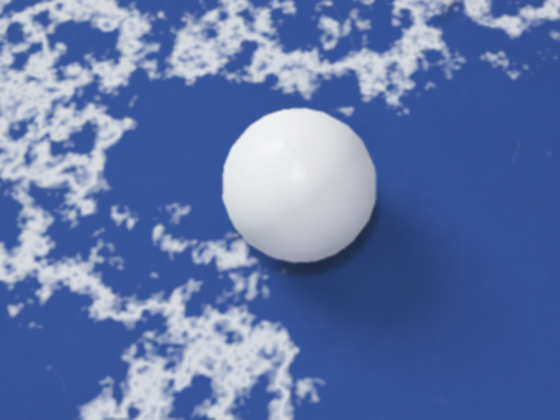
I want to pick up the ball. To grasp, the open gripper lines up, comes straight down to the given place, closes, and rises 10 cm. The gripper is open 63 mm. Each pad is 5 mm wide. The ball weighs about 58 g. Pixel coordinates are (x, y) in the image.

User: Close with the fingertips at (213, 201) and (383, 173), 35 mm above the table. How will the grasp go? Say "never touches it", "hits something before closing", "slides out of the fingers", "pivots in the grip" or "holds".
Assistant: holds
